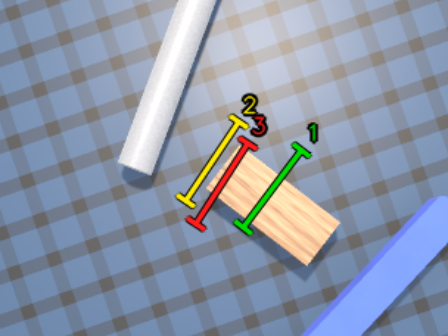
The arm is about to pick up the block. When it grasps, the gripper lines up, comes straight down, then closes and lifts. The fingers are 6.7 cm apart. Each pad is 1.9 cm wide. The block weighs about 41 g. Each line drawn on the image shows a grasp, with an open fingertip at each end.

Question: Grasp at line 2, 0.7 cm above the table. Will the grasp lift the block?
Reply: No
